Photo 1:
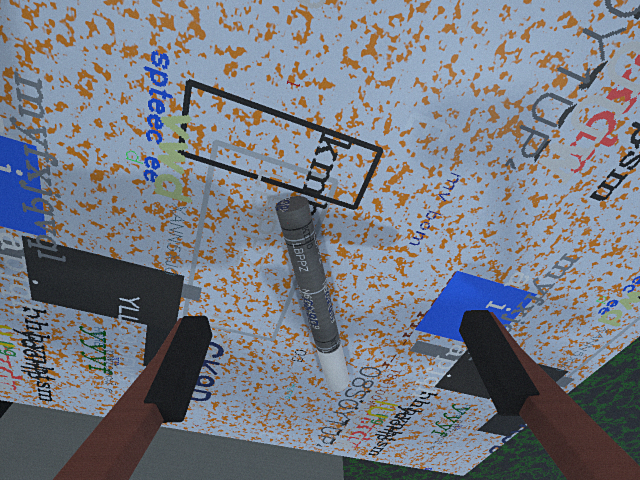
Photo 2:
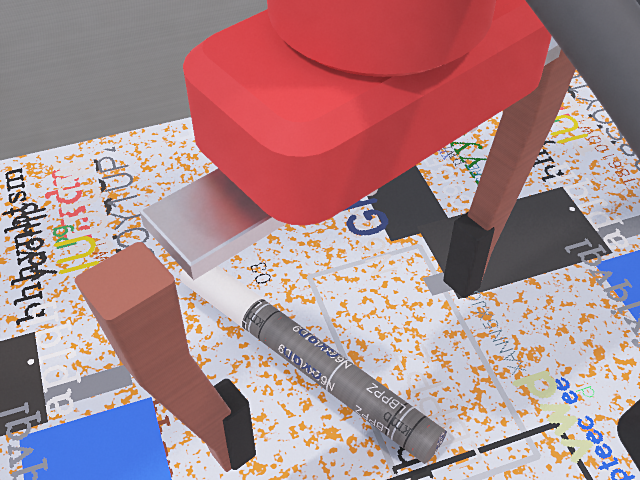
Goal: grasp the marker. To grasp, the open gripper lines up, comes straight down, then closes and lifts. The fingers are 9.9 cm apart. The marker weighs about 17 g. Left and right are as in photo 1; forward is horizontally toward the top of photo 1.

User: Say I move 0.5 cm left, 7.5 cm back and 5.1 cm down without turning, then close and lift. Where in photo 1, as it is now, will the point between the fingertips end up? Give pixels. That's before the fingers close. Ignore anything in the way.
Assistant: (321, 346)

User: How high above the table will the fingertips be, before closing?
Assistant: 0.6 cm

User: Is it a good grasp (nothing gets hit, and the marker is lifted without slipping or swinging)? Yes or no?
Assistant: Yes

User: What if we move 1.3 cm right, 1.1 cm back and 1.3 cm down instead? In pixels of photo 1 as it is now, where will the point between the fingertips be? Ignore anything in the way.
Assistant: (362, 319)

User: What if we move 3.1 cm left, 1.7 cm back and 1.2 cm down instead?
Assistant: (265, 331)

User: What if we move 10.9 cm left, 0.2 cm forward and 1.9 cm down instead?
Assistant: (84, 290)

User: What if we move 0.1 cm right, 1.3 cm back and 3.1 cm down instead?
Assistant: (334, 294)

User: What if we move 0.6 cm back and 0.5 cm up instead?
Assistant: (335, 344)

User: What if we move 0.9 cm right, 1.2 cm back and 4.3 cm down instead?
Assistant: (347, 278)

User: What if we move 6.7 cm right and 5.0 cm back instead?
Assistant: (472, 395)
